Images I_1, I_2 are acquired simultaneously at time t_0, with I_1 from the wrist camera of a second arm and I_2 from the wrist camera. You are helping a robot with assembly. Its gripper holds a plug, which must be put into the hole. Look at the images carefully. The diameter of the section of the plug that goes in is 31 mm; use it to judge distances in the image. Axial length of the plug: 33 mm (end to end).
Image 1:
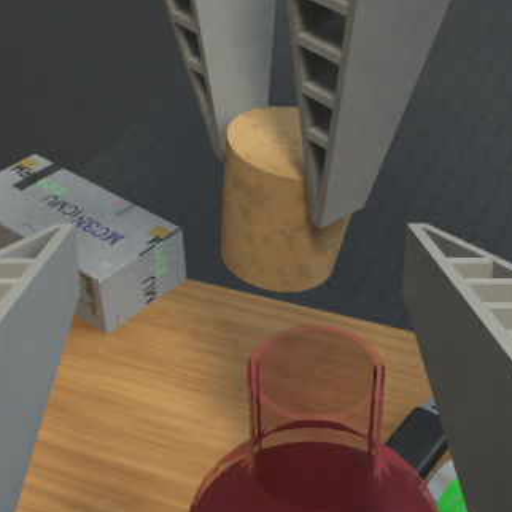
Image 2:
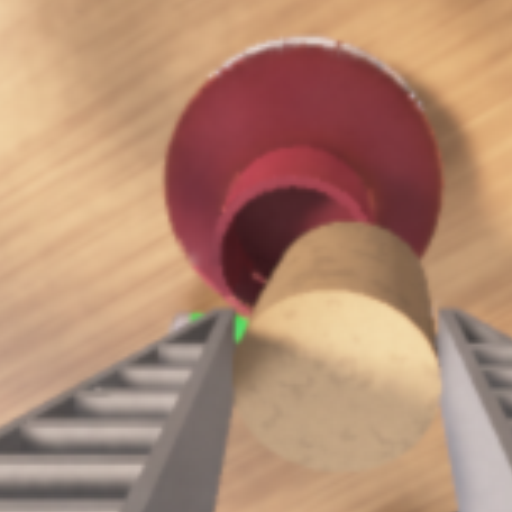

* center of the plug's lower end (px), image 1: [277, 255]
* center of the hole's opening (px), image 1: [315, 370]
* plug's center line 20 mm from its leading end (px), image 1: [289, 188]
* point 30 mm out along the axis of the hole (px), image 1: [316, 280]
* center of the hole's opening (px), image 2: [294, 258]
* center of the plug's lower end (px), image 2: [351, 293]
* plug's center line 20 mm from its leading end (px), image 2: [342, 346]
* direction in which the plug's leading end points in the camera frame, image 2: [0.08, -0.48, 0.88]
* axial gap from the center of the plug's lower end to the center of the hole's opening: 32 mm
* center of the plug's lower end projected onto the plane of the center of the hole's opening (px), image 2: [349, 246]
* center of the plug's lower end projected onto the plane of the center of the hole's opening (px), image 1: [278, 350]
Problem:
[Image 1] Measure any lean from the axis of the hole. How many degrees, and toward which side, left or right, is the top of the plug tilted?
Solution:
9 degrees, right
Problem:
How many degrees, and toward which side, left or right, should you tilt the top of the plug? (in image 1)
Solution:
9 degrees, left
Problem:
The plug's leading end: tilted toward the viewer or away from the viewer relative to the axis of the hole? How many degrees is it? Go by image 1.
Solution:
1° toward
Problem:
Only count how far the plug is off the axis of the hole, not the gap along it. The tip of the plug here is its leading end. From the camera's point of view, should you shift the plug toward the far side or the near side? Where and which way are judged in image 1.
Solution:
The near side
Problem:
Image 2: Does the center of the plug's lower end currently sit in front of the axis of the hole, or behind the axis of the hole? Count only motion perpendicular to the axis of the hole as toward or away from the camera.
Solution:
in front
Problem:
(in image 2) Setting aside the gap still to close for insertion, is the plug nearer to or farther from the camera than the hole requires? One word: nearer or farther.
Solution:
nearer
